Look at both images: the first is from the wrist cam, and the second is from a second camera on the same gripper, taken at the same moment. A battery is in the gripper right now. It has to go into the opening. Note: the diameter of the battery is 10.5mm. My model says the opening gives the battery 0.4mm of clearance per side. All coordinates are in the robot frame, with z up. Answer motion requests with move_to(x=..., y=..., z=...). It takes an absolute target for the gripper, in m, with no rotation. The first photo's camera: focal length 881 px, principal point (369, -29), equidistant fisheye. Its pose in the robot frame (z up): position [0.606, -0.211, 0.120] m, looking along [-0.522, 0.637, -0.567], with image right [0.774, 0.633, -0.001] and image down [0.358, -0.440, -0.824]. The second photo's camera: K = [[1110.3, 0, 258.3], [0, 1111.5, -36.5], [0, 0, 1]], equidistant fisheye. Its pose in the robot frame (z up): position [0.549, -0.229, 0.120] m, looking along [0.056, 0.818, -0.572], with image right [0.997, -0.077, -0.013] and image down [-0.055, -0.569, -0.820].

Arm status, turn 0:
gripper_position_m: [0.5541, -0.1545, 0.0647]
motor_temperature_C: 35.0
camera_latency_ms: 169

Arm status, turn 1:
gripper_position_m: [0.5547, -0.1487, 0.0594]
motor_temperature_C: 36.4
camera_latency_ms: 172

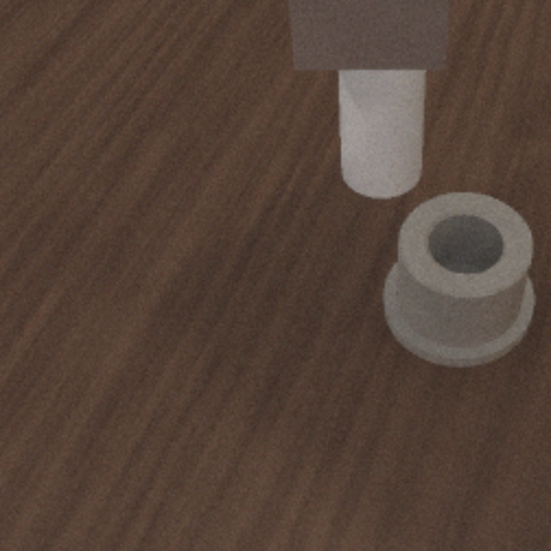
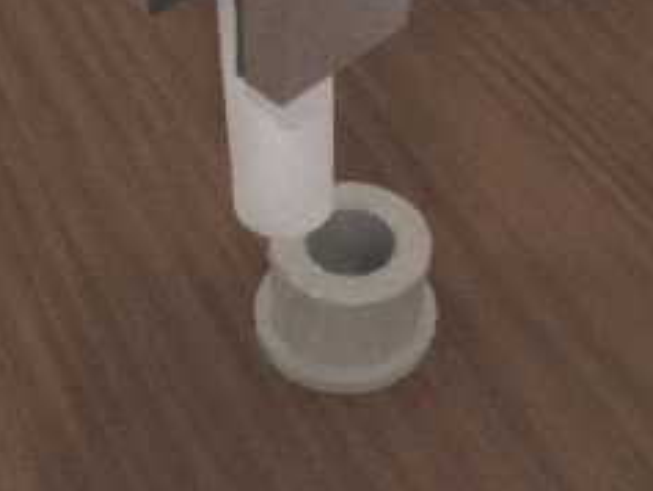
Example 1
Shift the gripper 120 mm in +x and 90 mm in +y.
move_to(x=0.6747, y=-0.0587, z=0.0594)
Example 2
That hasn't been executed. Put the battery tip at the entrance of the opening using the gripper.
move_to(x=0.5637, y=-0.1399, z=0.0427)
